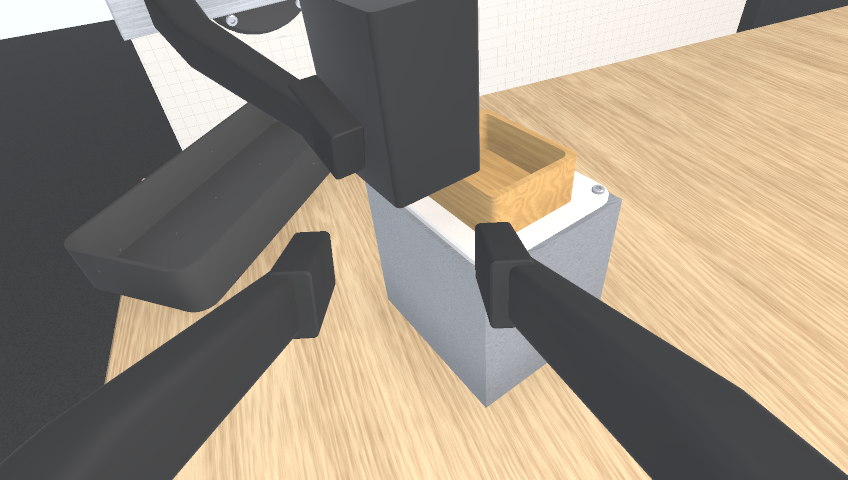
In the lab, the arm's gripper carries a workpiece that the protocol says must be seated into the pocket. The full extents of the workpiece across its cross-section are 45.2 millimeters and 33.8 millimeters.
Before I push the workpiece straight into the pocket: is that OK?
No. Shift the workpiece 3.2 cm to the right and 2.3 cm further from the camera. Then slide it straight in.
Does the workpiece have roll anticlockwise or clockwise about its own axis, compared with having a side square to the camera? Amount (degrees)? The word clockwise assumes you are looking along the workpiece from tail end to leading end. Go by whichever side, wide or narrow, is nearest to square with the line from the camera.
29 deg anticlockwise
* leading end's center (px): [404, 162]
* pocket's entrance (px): [489, 147]
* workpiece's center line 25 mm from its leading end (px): [395, 95]
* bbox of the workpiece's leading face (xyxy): [333, 124, 482, 210]
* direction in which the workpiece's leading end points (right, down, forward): [0.09, 0.77, 0.63]
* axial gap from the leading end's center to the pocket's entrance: 1.0 cm
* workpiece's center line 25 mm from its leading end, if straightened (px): [395, 95]
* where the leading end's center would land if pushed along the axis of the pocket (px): [407, 184]
